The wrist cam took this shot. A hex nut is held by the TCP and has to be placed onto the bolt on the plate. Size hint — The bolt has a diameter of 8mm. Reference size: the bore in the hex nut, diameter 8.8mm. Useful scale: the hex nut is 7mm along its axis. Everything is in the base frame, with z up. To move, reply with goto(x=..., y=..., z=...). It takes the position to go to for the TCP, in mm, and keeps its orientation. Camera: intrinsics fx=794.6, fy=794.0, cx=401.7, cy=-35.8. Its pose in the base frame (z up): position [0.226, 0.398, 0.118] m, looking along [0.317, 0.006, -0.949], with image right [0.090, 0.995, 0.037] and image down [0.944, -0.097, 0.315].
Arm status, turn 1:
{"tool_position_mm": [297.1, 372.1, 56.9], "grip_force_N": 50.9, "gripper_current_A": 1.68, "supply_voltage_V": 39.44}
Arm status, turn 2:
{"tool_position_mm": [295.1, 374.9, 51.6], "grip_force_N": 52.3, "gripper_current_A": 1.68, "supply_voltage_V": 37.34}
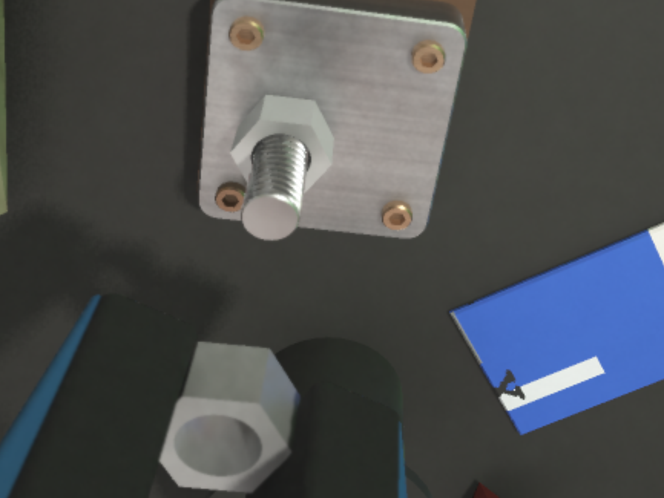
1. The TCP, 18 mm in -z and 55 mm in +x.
goto(x=350.1, y=374.9, z=33.6)
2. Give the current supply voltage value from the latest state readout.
37.34 V
